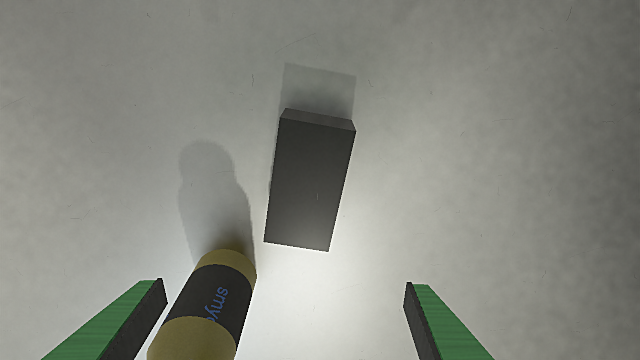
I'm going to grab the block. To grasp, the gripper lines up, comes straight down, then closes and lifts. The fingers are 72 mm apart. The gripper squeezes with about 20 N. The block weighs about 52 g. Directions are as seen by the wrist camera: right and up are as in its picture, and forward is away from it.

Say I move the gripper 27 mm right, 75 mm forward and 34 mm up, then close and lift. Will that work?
No.
